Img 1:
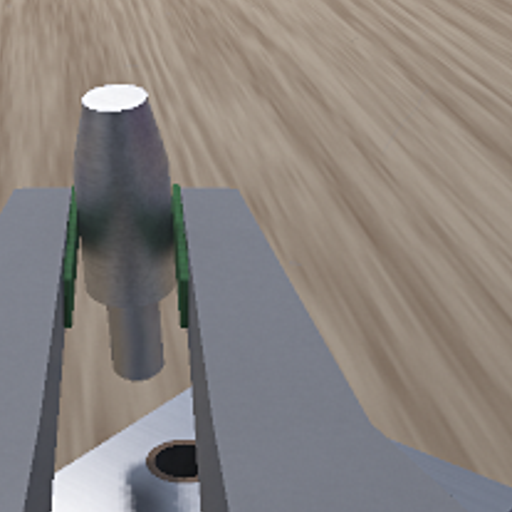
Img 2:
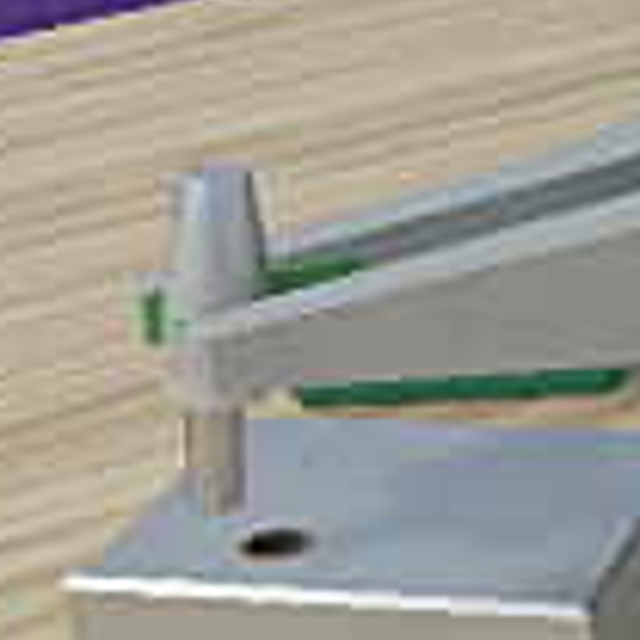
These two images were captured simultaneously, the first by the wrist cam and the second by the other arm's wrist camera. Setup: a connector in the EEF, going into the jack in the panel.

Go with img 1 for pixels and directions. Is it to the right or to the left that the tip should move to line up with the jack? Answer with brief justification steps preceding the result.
Tip at (138, 370), jack at (183, 461)
Gap along the axis ≈ 7.2 mm
Pushed straight in, it lands at (140, 430)
Its miss has a component of 42.4 px to the left
Scale that way ≈ 9.47 px/mm
Offset = 42.4 / 9.47 = 4.5 mm
Final answer: Right
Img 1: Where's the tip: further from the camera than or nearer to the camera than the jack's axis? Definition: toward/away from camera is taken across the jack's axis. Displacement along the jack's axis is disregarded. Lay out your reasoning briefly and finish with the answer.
Img 1: tip at (138, 370), jack at (183, 461)
Img 2: tip at (216, 505), jack at (275, 544)
Let g be the gap along the axis, d the offset away from img 1's camera, and s the offset to the right in img 1
s ≈ -4.5 mm
In img 1 it looks 9.2 mm out along the axis: 0.83 g + 0.55 d + 0.01 s = 9.2
In img 2 it looks -4.7 mm across the axis (right is positive): -0.97 d - 0.24 s = -4.7
Solving: g = 7.2 mm, d = 6.0 mm
Final answer: Further
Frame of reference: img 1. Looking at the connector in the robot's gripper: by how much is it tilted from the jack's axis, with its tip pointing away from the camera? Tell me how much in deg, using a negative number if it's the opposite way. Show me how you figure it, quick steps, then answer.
Tip at (138, 370)
30 mm back along its center line: (116, 112)
If it were straight, that would be at (130, 98)
The difference has a component of 11.1 px nearer to the camera
At about 3.01 px/mm, that's 11.1 / 3.01 = 3.7 mm
Its back end leans asin(3.7 / 30) = 7° that way, so its tip points further from the camera
Final answer: 7
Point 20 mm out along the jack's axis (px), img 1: (180, 283)
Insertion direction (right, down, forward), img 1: [0.03, 0.95, 0.30]
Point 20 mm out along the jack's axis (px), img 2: (246, 344)
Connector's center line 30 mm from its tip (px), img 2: (215, 189)
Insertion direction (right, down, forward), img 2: [0.11, 0.96, 0.25]
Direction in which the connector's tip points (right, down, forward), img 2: [-0.02, 0.97, 0.25]
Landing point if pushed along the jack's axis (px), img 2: (227, 577)
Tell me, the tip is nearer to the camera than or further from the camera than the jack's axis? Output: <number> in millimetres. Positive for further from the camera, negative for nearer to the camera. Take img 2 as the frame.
-5.7
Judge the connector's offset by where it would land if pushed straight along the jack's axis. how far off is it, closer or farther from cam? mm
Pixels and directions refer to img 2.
closer, 5.7 mm
